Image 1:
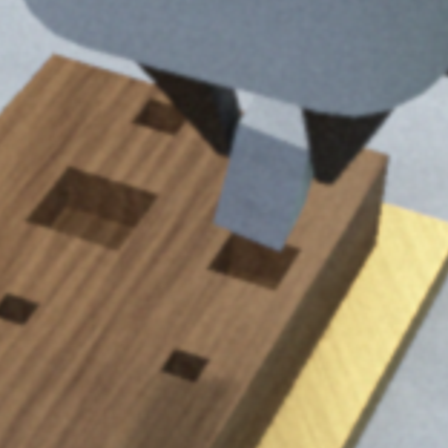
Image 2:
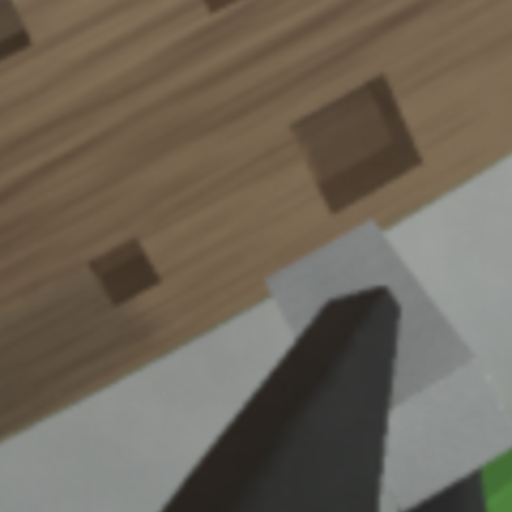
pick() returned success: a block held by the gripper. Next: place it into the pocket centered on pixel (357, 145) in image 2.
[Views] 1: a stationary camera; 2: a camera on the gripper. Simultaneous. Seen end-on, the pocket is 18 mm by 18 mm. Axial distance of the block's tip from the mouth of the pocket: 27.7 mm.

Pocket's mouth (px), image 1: [254, 259]
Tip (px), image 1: [259, 214]
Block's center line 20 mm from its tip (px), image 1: [276, 153]
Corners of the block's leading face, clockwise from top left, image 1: [238, 178], [304, 205], [280, 251], [213, 224]
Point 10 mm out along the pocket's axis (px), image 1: [258, 226]
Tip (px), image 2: [342, 290]
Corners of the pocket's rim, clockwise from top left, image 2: [287, 125], [383, 72], [423, 163], [332, 216]
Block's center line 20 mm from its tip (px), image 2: [397, 376]
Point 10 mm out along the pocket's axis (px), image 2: [381, 163]
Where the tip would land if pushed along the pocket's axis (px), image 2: [281, 222]
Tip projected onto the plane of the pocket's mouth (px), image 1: [249, 306]

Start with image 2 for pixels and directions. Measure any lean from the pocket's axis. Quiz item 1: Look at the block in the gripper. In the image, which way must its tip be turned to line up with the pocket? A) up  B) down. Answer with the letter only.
B

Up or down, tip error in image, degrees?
Up 9.5°

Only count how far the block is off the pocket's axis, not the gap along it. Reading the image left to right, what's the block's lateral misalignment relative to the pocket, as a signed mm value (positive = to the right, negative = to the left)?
-13.5 mm

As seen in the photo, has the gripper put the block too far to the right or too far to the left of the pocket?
It has put it too far to the left.

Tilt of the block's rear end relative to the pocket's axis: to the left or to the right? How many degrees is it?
1.2° left

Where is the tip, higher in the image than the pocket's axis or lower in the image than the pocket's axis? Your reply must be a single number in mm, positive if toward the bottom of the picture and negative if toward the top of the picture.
11.5

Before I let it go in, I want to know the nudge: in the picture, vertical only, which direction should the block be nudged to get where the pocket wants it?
Up
